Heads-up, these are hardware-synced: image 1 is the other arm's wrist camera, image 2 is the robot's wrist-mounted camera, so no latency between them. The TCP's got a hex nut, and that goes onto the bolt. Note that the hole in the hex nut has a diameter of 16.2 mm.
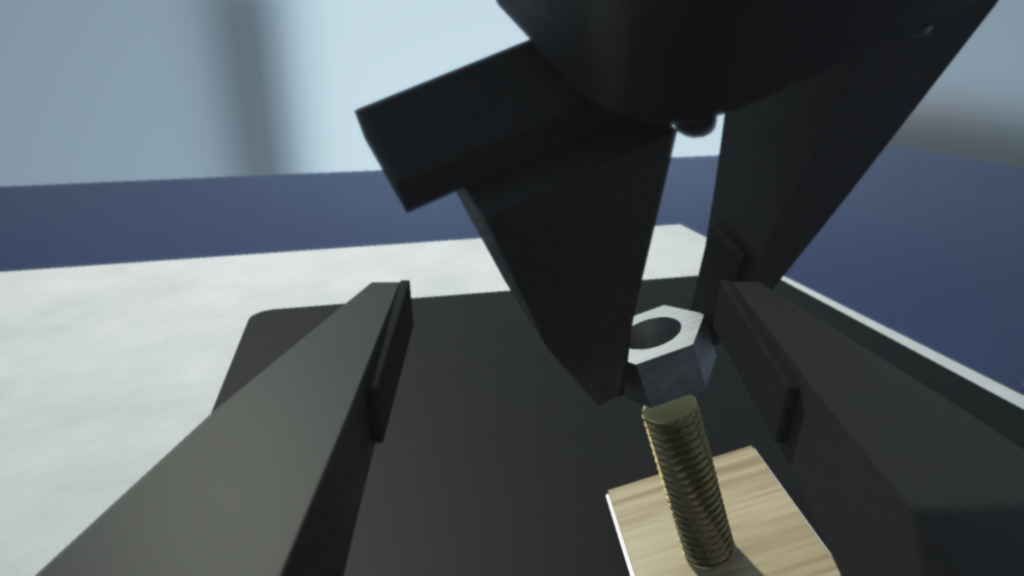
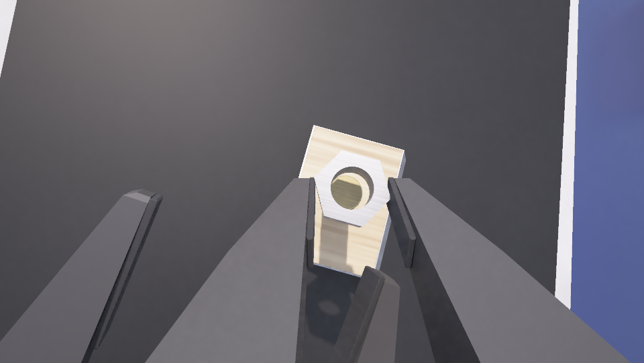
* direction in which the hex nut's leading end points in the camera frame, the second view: [0.00, 0.15, 0.99]
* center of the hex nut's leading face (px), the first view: [664, 375]
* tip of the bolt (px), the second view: [345, 192]
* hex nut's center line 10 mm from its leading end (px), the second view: [351, 189]
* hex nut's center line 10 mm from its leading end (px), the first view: [654, 344]
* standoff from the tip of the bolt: 10.3 mm
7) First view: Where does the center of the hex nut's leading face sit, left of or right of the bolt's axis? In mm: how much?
1.1 mm right
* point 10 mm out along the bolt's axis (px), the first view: [660, 375]
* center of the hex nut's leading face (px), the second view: [349, 192]
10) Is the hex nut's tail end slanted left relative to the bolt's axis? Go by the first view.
yes
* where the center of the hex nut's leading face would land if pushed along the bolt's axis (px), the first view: [673, 406]
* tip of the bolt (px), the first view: [668, 405]
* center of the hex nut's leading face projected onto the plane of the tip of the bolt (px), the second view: [346, 195]
